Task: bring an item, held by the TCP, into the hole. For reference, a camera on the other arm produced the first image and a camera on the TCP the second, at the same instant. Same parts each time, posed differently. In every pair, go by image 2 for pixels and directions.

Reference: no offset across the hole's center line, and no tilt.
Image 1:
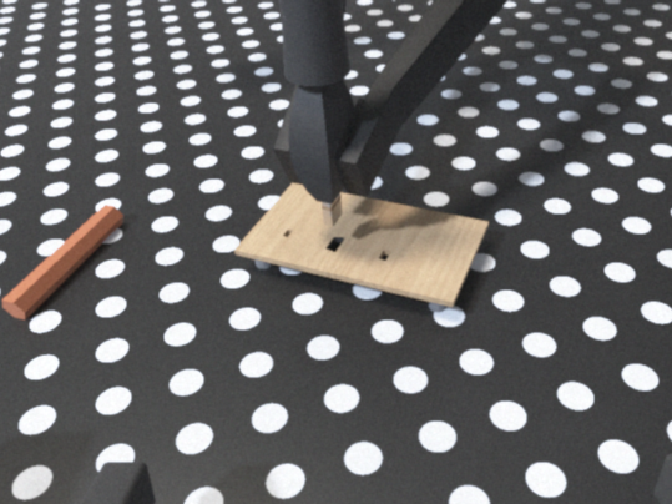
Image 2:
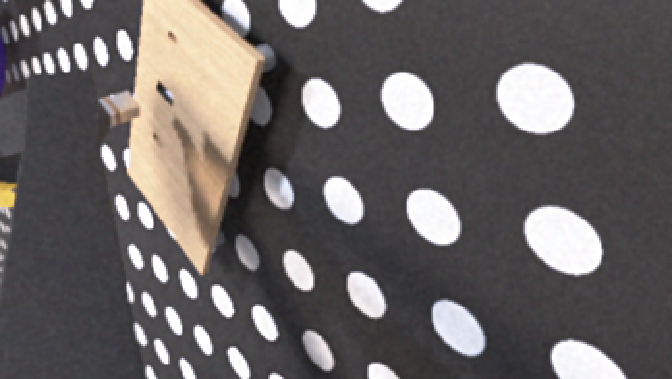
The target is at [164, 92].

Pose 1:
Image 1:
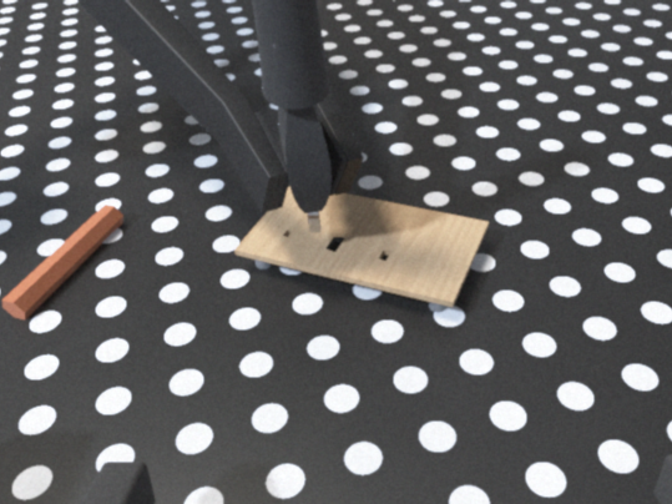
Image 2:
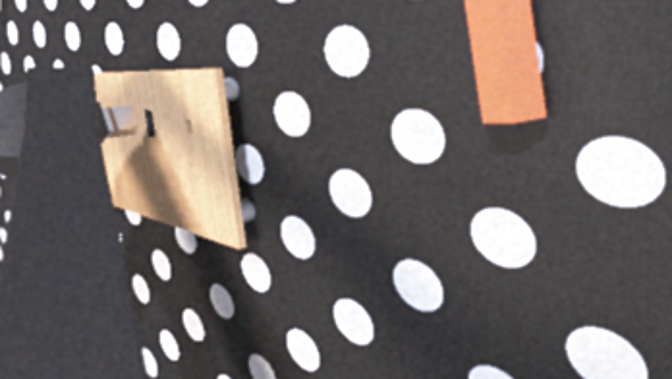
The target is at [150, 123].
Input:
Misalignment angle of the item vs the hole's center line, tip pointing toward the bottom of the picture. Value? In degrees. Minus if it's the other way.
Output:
7
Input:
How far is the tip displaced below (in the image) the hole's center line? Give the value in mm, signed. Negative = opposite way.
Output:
-2.1
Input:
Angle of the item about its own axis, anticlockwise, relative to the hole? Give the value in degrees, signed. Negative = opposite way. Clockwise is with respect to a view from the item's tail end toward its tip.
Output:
33
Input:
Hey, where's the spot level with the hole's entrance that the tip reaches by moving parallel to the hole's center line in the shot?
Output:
[158, 112]

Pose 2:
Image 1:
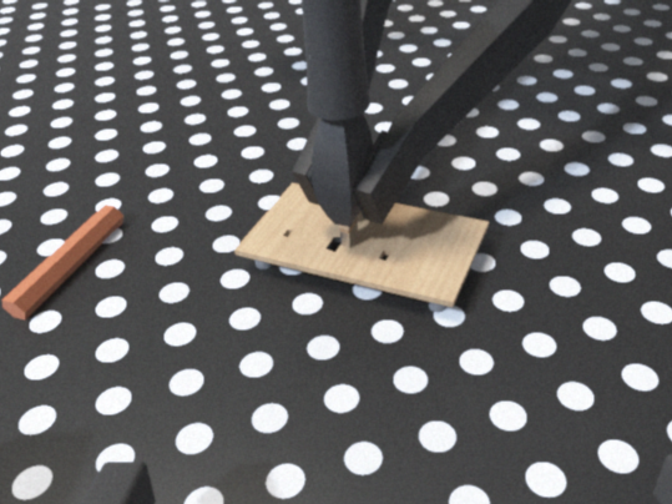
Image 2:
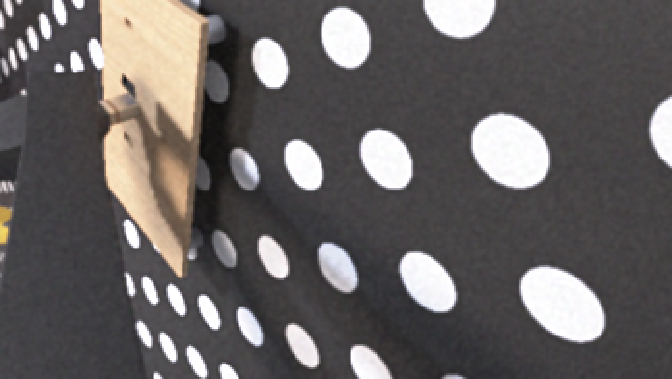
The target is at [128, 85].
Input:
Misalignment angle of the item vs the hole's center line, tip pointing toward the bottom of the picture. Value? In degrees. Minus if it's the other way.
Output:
0
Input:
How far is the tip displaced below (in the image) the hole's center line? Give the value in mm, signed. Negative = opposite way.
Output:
4.4
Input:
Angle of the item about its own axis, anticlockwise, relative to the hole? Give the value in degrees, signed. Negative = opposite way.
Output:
2
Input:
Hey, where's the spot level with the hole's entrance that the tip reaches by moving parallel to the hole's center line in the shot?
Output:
[133, 103]

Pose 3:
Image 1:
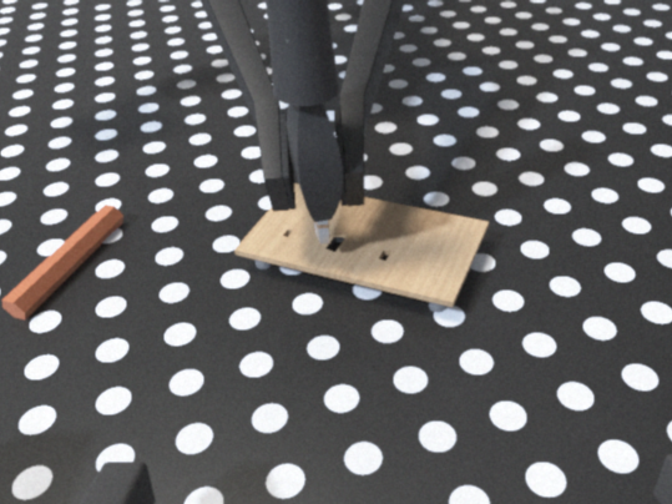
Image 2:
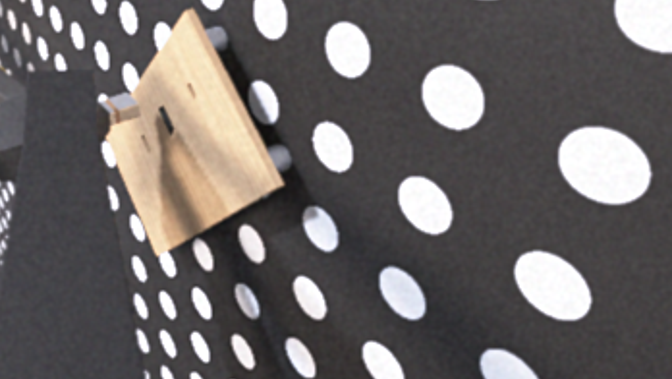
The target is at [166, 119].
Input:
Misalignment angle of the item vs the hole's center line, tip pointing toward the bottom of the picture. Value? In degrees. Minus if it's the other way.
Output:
-1
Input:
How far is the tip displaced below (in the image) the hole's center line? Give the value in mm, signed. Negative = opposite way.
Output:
-5.9
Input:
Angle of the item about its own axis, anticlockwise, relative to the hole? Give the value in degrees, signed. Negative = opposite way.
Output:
36
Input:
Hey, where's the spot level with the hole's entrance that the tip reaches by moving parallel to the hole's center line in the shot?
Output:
[156, 96]
